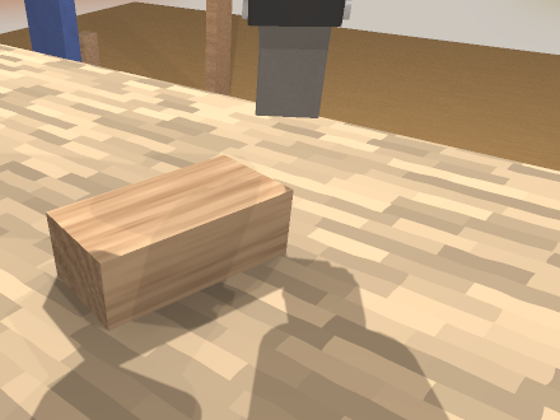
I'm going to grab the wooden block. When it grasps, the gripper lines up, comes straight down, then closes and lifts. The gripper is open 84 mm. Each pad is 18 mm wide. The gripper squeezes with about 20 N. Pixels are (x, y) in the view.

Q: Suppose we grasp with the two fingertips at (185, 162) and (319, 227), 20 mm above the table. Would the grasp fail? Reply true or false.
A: false
